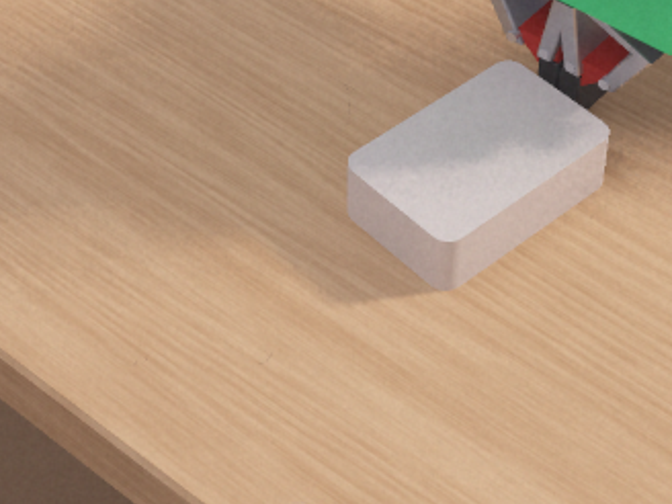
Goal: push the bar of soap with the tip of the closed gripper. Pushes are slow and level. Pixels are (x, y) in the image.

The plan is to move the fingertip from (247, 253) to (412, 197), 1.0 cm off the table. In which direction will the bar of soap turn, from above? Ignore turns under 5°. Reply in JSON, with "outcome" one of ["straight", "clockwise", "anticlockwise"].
{"outcome": "straight"}
